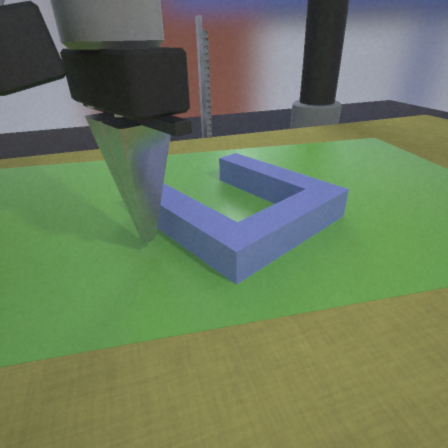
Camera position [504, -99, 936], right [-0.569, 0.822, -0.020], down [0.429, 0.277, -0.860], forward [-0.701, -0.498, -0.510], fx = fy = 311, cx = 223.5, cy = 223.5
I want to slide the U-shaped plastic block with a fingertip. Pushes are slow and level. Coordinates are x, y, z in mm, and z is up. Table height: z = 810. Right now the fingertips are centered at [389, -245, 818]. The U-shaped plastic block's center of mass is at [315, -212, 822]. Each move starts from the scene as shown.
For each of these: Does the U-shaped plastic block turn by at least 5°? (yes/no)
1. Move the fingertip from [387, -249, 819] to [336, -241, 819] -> yes
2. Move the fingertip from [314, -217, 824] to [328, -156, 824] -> no
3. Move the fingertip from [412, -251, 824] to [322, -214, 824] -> no
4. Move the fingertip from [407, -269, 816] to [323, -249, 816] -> yes
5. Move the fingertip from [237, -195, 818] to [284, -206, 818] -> no
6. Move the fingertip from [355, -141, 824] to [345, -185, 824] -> yes
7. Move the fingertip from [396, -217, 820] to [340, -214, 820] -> no
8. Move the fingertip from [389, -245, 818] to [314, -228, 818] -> yes
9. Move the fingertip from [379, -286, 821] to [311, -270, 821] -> yes
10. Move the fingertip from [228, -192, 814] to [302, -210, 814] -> no
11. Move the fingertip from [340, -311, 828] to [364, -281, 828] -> yes
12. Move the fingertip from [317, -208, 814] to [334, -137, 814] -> no
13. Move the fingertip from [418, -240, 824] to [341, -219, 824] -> no
